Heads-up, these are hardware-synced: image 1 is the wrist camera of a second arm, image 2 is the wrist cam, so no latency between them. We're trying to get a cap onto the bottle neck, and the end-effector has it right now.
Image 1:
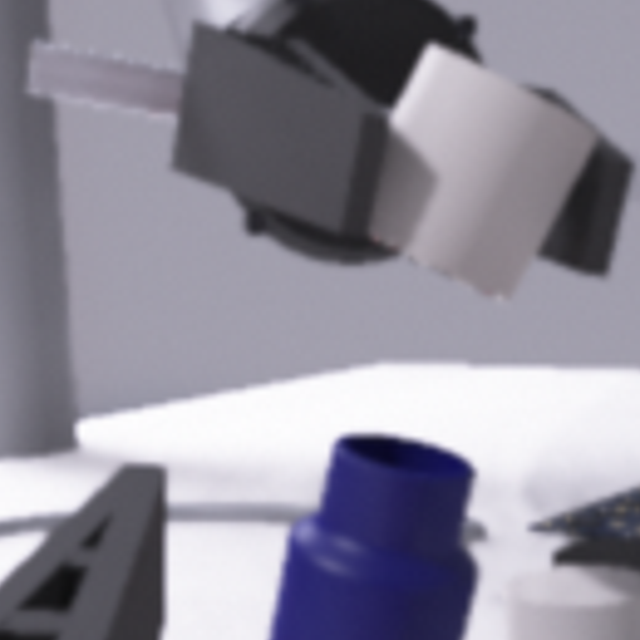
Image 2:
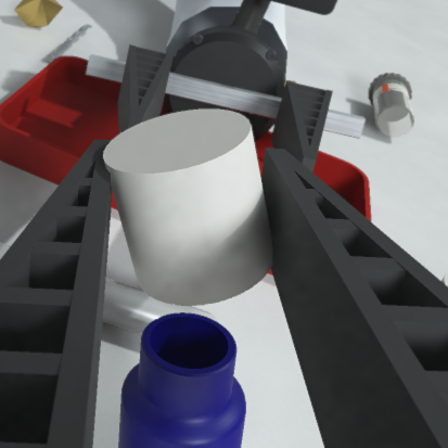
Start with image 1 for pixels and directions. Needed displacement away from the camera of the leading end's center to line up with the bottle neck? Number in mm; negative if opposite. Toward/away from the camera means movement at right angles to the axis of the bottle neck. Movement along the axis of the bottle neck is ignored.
-9
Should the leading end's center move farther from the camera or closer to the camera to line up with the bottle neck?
closer
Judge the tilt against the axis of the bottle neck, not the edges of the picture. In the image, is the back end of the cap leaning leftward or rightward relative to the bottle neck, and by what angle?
Rightward, 15.8°
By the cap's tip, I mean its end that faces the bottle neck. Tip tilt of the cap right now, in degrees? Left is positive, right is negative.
+15.8°
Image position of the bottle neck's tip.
(404, 453)
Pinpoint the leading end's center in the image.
(426, 259)
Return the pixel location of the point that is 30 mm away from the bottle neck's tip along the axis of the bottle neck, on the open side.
(448, 245)
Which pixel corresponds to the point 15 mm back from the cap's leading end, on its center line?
(476, 163)
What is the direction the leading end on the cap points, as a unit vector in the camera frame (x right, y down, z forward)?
[-0.45, 0.87, 0.19]
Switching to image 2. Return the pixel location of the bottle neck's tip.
(188, 341)
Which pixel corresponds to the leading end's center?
(204, 262)
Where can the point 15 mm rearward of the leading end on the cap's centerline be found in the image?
(188, 193)
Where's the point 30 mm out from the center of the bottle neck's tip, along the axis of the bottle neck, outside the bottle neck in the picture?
(200, 220)
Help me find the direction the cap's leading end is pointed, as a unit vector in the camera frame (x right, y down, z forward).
[0.23, 0.91, 0.34]
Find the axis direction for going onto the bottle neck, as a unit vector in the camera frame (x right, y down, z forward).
[-0.05, 0.94, 0.35]
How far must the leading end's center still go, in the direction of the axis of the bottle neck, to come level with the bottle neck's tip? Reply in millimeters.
26 mm
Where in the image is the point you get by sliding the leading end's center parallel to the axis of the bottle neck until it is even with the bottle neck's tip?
(193, 372)
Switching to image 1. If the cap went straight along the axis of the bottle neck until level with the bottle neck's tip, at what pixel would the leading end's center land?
(390, 433)
